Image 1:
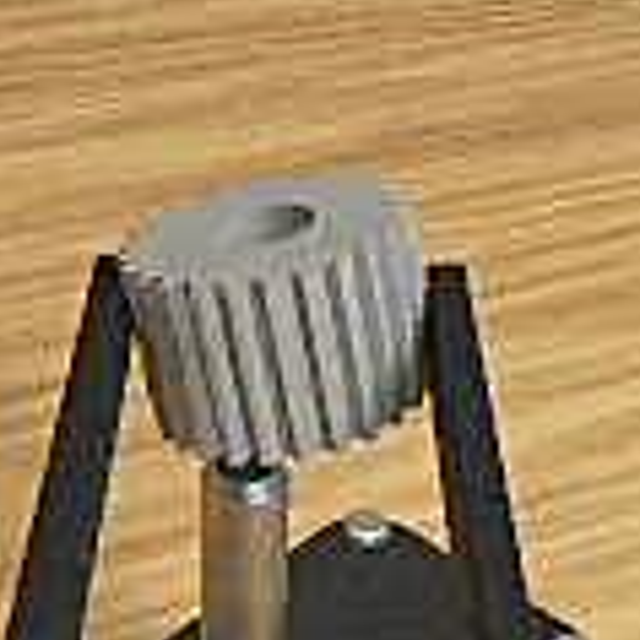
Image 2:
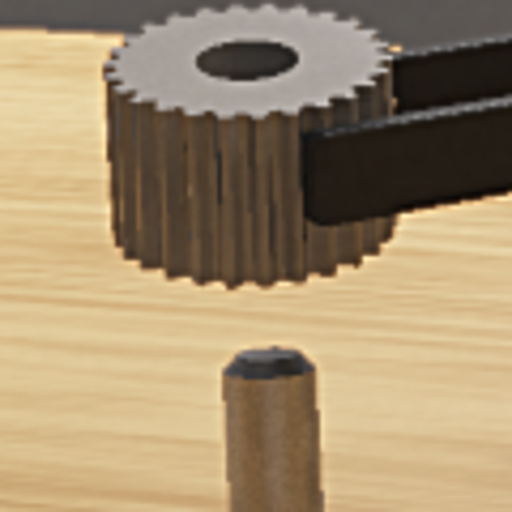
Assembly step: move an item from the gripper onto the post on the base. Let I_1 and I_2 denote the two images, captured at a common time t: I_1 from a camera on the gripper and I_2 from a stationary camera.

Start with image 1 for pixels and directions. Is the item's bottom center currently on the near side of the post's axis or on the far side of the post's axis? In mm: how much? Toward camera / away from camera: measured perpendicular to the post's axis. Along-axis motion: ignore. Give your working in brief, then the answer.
Image 1: bottom at [296, 389], post at [245, 464]
Image 2: bottom at [254, 227], post at [268, 353]
Let g be the gap along the axis, d the offset away from image 1's camera, and s the offset to the right in image 1
s ≈ 5.2 mm
In image 1 it looks 7.5 mm out along the axis: 0.79 g + 0.62 d - 0.01 s = 7.5
In image 2 it looks 12.7 mm out along the axis: 0.98 g - 0.12 d + 0.17 s = 12.7
Solving: g = 11.7 mm, d = -2.8 mm
Final answer: near side, 2.8 mm
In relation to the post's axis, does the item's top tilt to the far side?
yes
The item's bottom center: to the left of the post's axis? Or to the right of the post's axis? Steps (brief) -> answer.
Bottom at [296, 389], post at [245, 464]
Gap along the axis ≈ 11.8 mm
Pushed straight on, it lands at [293, 481]
Its miss has a component of 48.4 px right
Scale that way ≈ 9.34 px/mm
Offset = 48.4 / 9.34 = 5.2 mm
Final answer: right
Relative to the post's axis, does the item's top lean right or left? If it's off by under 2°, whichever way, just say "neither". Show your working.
Bottom at [296, 389]
10 mm back along its center line: [278, 302]
If it were straight, that would be at [298, 307]
The difference has a component of 20.3 px left
At about 9.98 px/mm, that's 20.3 / 9.98 = 2.0 mm
Its top leans asin(2.0 / 10) = 12° that way, so its bottom points right
Final answer: left
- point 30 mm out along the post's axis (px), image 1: [248, 221]
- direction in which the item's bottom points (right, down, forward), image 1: [0.18, 0.93, 0.33]
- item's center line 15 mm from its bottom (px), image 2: [248, 92]
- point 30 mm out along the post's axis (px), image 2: [252, 60]
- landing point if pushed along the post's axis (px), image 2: [260, 341]
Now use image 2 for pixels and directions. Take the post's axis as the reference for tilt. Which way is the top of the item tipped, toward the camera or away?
toward
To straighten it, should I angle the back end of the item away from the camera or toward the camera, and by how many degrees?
Away from the camera, 14 degrees
